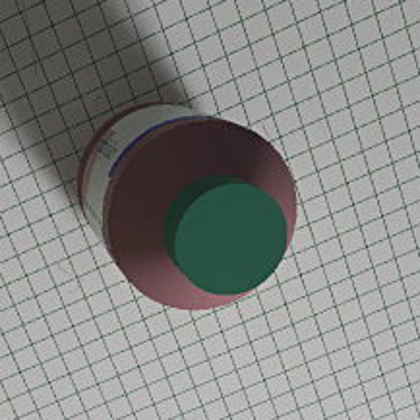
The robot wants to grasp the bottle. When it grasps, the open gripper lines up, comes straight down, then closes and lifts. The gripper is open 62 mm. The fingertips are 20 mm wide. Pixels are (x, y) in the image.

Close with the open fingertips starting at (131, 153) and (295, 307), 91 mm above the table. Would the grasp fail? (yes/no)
no
